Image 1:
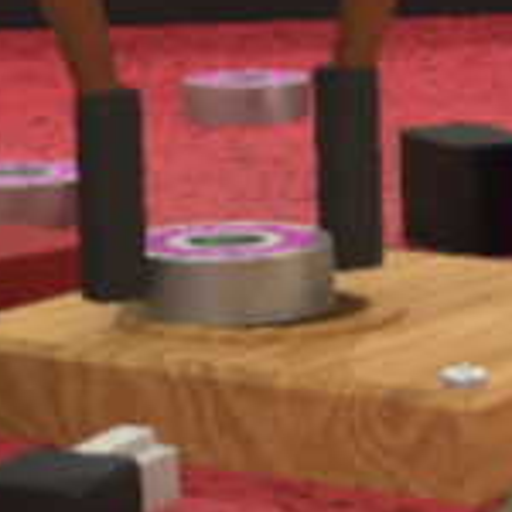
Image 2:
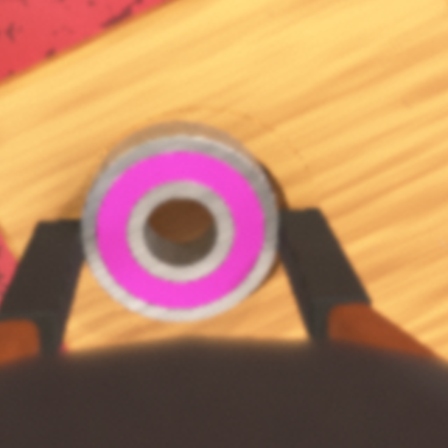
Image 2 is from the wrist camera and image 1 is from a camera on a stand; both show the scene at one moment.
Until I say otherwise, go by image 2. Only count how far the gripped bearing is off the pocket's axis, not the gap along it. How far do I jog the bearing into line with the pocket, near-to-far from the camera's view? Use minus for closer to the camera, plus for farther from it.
+4.0 mm
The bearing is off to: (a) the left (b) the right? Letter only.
a
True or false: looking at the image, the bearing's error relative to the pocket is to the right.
False
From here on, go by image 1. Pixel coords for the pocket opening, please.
[260, 306]
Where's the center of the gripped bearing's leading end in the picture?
[227, 304]
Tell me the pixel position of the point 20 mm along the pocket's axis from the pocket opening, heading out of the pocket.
[256, 174]
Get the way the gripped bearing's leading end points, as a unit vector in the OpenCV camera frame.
[0.03, 1.00, 0.08]
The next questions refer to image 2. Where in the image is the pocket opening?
[200, 228]
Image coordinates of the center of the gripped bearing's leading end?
[179, 209]
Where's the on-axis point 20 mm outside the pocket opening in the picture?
[206, 283]
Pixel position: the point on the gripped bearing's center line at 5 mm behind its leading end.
[180, 220]
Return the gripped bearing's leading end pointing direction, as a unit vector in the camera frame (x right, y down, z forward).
[-0.04, -0.21, 0.98]
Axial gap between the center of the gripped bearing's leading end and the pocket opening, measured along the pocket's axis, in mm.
0.1 mm
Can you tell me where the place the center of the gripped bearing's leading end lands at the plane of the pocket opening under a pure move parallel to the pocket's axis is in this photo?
[179, 209]
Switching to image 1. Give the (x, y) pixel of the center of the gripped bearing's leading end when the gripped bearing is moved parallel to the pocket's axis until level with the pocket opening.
[227, 305]
